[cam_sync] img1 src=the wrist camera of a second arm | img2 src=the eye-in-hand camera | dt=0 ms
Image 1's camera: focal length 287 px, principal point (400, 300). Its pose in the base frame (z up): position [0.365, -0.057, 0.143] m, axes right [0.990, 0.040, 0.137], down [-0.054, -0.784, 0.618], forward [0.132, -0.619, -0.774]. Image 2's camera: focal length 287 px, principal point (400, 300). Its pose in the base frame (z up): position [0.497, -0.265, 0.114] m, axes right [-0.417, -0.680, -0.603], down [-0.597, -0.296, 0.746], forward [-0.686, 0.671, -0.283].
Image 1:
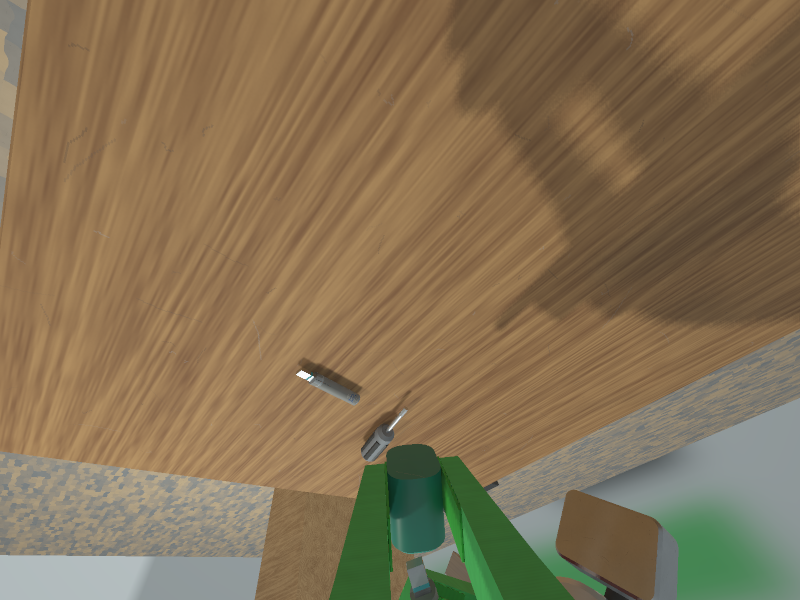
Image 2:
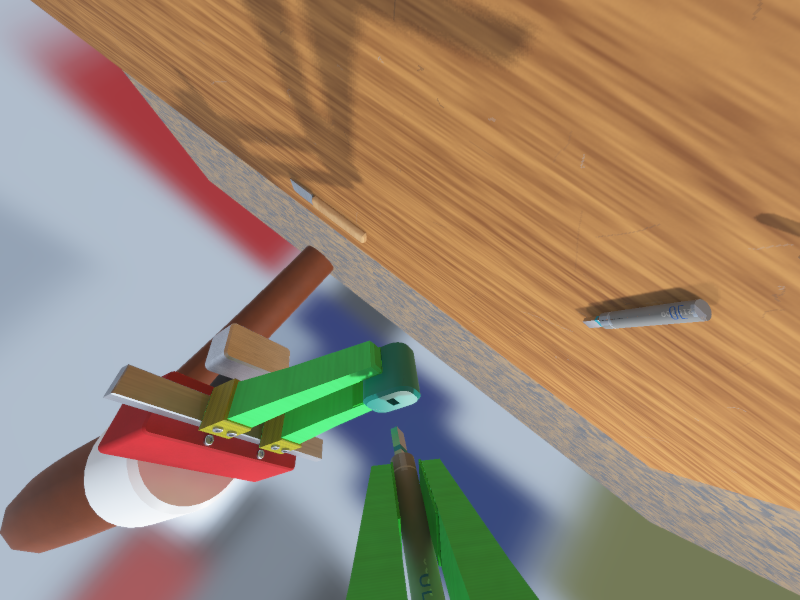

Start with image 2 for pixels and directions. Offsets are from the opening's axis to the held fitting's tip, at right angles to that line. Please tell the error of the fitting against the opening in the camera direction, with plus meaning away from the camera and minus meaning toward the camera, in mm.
+1.5 mm
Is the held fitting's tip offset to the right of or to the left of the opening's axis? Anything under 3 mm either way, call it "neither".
neither
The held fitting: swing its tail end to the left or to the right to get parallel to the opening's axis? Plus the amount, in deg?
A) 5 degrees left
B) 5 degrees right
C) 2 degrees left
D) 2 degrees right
A
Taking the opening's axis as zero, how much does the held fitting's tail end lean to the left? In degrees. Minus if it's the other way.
-5
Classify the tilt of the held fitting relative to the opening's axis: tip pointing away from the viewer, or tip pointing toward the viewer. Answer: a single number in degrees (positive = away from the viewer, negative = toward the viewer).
16
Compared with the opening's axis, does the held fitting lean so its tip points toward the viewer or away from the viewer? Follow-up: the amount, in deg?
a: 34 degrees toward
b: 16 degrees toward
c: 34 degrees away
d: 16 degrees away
d
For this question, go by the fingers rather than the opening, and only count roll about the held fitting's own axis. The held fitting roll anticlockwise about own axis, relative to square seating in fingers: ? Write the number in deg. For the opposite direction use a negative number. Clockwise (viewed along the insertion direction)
28
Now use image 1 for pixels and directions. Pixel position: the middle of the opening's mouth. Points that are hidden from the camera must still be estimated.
(416, 527)
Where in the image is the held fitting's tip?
(414, 562)
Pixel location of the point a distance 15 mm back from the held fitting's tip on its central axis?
(424, 595)
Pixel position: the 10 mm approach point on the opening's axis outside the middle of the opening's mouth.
(417, 555)
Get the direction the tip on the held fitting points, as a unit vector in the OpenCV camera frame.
[-0.25, -0.96, -0.16]
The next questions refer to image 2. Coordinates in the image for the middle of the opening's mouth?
(393, 402)
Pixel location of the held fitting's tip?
(397, 431)
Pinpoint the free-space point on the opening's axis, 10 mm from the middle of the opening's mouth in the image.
(395, 424)
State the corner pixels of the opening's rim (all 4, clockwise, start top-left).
(386, 400), (393, 398), (400, 403), (393, 405)
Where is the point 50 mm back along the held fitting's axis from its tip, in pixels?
(426, 588)
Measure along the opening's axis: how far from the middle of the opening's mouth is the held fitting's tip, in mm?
12.4 mm
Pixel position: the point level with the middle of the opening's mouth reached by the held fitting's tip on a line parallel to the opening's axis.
(394, 403)
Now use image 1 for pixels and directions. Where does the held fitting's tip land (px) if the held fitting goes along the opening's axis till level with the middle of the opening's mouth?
(412, 527)
